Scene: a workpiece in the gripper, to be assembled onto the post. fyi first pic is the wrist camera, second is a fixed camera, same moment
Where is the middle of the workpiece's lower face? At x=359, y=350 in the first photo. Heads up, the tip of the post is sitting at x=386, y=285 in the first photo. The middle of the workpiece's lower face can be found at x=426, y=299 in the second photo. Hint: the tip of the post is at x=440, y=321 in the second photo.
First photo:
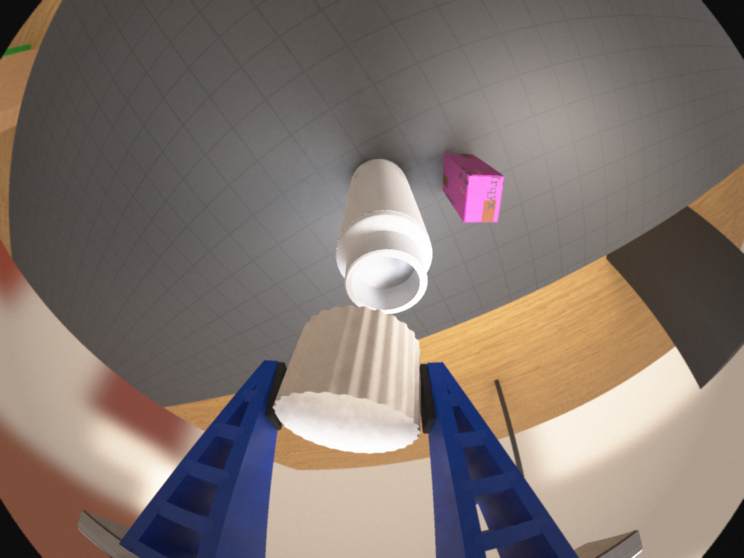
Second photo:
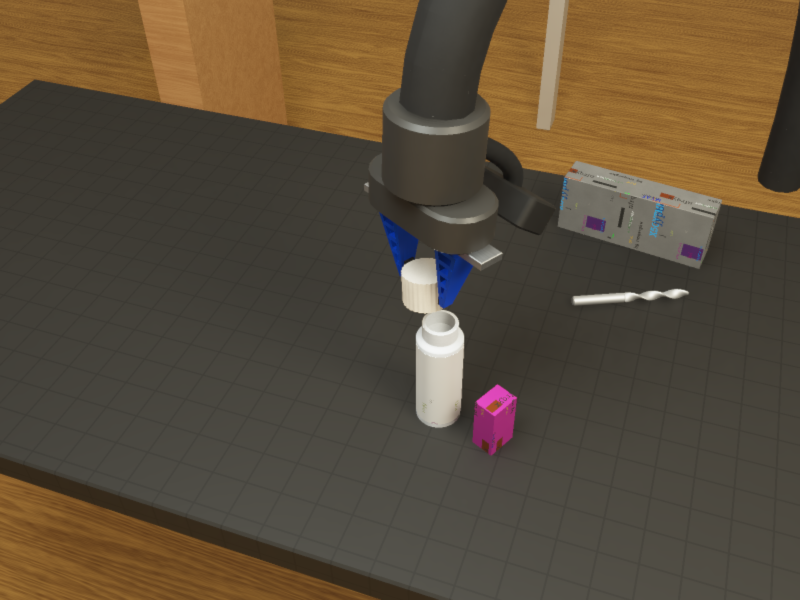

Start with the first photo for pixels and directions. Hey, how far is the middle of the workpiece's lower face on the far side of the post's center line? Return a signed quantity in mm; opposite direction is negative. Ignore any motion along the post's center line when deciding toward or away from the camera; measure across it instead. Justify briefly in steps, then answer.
The first photo: leading end at x=359, y=350, post at x=386, y=285
The second photo: leading end at x=426, y=299, post at x=440, y=321
Let g be the gap along the axis, d the offset away from the first photo's camera, and s the offset to the right in the first photo
s ≈ -8.1 mm
In the first photo it looks 17.7 mm out along the axis: 0.64 g + 0.76 d + 0.06 s = 17.7
In the second photo it looks 15.7 mm out along the axis: 0.72 g - 0.48 d - 0.5 s = 15.7
Solving: g = 20.6 mm, d = 6.6 mm
So: 6.6
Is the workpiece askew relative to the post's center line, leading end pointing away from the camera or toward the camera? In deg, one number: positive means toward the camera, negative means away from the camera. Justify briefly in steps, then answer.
If it were straight, the workpiece would be seen about 54° from end-on
It's seen about 51° from end-on
Its tail end leans 54 - 51 = 3° toward the camera, so its leading end points away from the camera
So: -3
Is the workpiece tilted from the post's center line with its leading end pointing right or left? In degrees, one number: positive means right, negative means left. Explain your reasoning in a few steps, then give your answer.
Leading end at x=359, y=350
20 mm back along its center line: x=347, y=413
If it were straight, that would be at x=357, y=416
The difference has a component of 9.4 px left
At about 4.24 px/mm, that's 9.4 / 4.24 = 2.2 mm
Its tail end leans asin(2.2 / 20) = 6° that way, so its leading end points right
So: 6
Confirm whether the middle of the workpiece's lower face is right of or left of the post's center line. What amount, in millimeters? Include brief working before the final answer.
Leading end at x=359, y=350, post at x=386, y=285
Gap along the axis ≈ 20.5 mm
Pushed straight on, it lands at x=361, y=300
Its miss has a component of 24.7 px left
Scale that way ≈ 3.07 px/mm
Offset = 24.7 / 3.07 = 8.0 mm
So: left, 8.0 mm
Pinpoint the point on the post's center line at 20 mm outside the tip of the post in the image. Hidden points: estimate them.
x=389, y=334
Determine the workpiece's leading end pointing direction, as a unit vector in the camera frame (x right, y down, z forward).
[0.11, -0.57, 0.81]
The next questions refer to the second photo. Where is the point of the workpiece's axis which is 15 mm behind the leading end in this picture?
x=425, y=281
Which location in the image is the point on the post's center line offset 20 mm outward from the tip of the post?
x=440, y=301
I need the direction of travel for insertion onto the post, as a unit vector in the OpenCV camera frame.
[0.02, 0.74, 0.67]
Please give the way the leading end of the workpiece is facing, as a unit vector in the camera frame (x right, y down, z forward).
[0.04, 0.81, 0.58]
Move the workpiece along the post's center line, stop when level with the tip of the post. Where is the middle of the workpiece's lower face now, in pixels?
x=426, y=320
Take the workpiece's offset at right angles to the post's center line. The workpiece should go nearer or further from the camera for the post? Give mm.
Nearer, 1.5 mm.
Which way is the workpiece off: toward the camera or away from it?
Away from the camera, 1.5 mm.
